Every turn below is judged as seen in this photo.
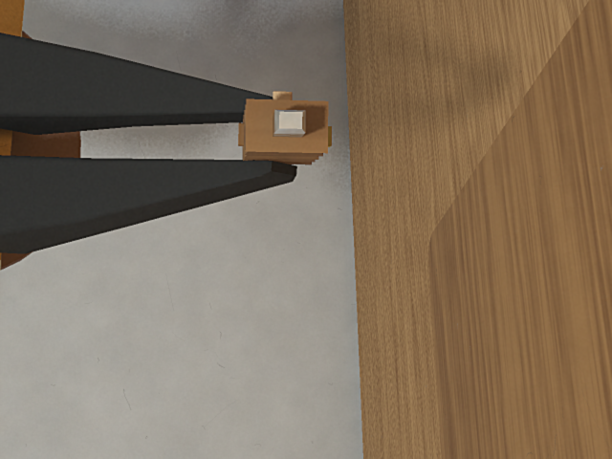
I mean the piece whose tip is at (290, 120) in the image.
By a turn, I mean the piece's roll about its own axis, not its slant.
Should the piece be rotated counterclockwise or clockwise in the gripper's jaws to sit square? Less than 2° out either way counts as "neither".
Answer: Clockwise
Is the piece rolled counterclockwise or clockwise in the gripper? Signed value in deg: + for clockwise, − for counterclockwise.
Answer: -4.2
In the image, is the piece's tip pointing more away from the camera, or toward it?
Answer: Toward
